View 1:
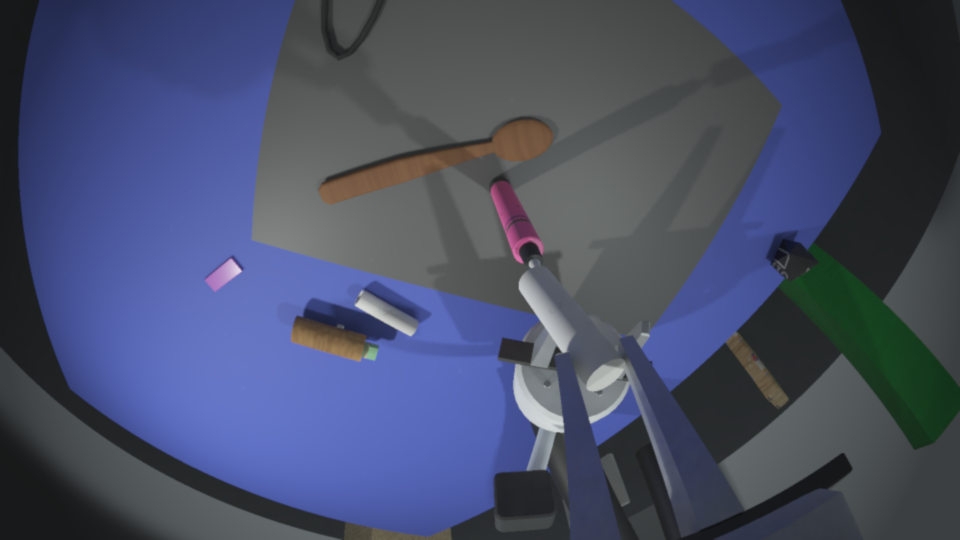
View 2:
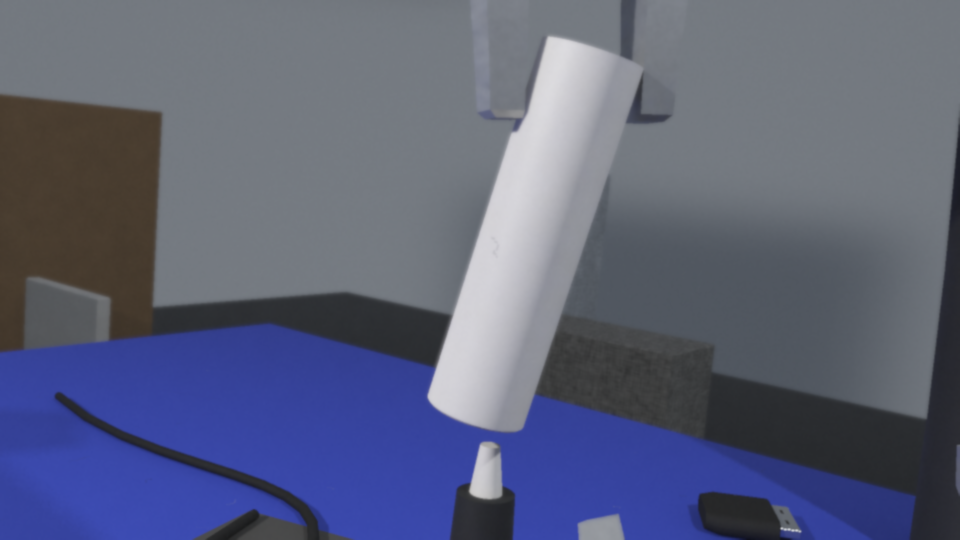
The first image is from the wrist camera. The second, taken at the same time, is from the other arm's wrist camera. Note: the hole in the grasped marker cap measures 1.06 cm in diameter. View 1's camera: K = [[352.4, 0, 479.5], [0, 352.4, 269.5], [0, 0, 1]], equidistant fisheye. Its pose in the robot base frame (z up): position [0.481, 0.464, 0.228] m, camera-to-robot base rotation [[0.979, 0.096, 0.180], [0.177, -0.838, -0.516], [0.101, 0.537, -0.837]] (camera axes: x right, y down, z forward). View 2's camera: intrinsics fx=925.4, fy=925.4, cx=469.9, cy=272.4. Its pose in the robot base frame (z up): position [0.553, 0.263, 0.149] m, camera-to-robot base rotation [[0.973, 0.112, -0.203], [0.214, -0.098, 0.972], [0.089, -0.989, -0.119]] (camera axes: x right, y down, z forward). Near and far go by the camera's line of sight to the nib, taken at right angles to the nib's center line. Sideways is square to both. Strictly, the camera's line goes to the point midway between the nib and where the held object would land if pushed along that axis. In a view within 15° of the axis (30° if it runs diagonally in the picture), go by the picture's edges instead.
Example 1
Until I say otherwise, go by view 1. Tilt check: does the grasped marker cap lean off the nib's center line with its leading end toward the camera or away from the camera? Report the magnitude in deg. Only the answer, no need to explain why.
toward, 6°
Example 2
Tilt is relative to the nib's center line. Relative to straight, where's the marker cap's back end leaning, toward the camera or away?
It's leaning away from the camera.
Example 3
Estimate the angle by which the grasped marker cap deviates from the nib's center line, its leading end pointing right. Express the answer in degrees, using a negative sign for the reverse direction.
-11
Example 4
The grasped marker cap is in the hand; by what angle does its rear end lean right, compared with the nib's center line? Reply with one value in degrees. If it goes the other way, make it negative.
11
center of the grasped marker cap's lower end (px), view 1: (534, 280)
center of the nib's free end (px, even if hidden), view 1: (538, 272)
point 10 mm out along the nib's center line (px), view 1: (544, 286)
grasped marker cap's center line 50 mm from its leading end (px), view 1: (601, 368)
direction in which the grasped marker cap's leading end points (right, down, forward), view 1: [-0.31, -0.53, 0.79]
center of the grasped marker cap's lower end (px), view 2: (475, 412)
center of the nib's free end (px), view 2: (490, 445)
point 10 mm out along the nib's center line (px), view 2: (496, 378)
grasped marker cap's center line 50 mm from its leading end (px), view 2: (585, 75)
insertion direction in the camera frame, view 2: [-0.09, 0.99, 0.12]
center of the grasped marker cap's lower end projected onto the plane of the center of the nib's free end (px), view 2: (472, 444)
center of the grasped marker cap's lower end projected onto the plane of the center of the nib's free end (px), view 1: (532, 274)
